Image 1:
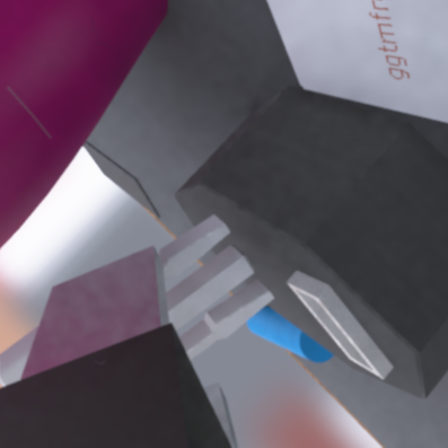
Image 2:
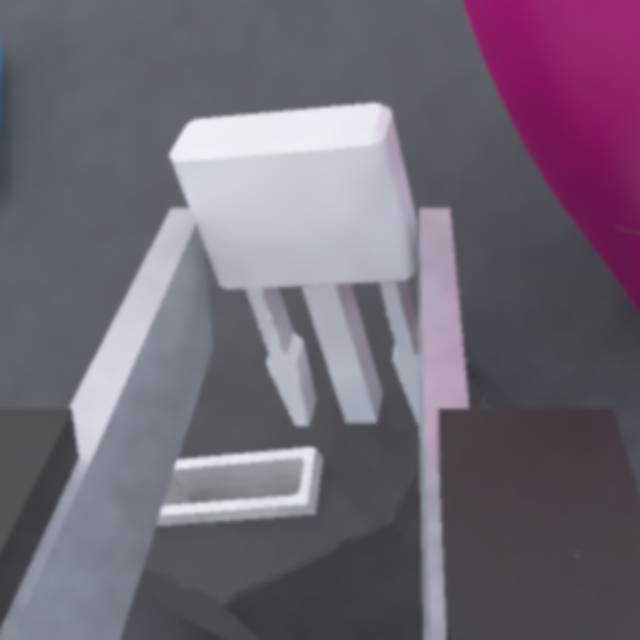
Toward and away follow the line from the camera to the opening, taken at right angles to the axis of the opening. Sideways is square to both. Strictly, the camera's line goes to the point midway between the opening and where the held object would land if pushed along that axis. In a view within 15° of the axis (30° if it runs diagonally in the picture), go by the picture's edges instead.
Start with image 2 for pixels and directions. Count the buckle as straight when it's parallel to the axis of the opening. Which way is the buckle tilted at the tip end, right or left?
Left
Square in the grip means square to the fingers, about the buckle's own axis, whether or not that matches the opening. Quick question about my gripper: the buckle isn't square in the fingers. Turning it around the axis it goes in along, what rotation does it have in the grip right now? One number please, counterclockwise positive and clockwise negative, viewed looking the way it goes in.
-8°
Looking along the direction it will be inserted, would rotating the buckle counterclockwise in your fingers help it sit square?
Yes
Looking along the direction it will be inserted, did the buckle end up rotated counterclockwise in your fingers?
No
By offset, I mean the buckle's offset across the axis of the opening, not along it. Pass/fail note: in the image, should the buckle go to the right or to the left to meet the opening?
To the left
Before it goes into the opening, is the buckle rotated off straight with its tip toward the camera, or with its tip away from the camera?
It's rotated with its tip toward the camera.
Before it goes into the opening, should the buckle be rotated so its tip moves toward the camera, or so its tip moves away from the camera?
It should be rotated so its tip moves away from the camera.
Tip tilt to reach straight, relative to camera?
5° away from the camera.
